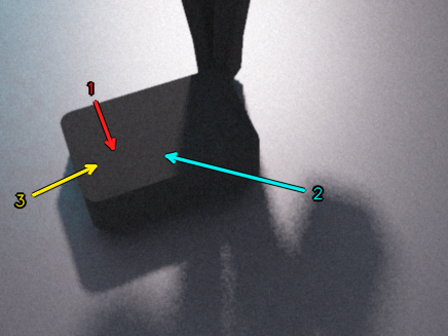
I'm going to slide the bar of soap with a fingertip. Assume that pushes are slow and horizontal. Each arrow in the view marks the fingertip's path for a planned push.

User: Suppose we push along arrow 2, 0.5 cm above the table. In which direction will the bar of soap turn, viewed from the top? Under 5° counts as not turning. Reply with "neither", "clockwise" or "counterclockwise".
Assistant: counterclockwise
